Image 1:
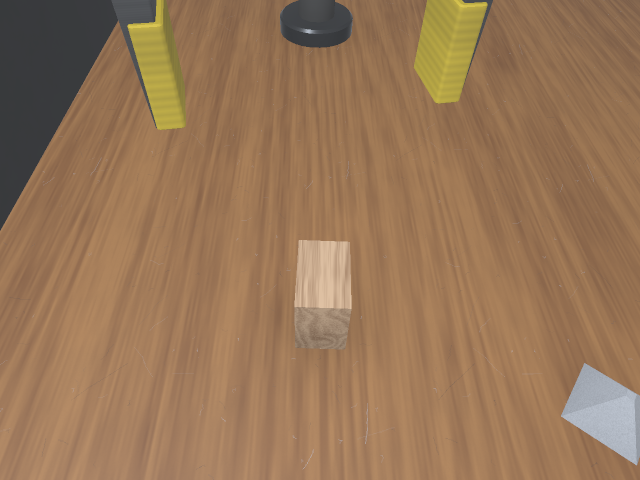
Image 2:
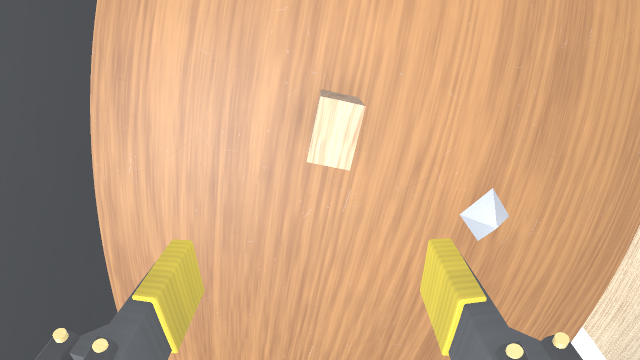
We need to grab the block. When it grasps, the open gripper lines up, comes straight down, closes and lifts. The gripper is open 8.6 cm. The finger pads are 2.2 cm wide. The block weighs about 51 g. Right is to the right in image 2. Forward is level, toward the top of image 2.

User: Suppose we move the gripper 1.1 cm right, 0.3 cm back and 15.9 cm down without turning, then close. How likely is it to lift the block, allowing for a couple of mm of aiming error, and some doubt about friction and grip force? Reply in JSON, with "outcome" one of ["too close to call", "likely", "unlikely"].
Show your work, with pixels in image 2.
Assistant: Open fingertips: (278, 154) and (383, 153)
Their height above the table: 2.9 cm
Way in: clear.
The fingers overlap it by 2.3 cm from their tips.
Width at the pads: 3.5 cm
Once gripped, the pads press on it about 5° from head-on.
Weight: about 51 g
Center of mass: (334, 127), 2.1 cm horizontally from the middle of where it's gripped
The pads can hold that.
Answer: {"outcome": "likely"}

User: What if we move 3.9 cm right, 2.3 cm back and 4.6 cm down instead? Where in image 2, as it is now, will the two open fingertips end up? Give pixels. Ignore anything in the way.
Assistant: (306, 253) and (462, 247)

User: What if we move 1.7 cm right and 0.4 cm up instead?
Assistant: (239, 275) and (467, 269)

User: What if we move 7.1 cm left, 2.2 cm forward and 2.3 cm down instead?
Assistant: (80, 189) and (242, 189)

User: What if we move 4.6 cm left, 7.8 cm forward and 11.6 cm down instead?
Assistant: (184, 59) and (311, 50)

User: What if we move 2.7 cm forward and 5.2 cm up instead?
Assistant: (111, 298) and (500, 301)

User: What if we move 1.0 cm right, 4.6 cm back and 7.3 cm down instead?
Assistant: (263, 258) and (398, 256)

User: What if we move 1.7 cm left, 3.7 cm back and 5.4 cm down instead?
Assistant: (211, 262) and (360, 264)

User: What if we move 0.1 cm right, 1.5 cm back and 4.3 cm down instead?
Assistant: (232, 243) and (399, 242)
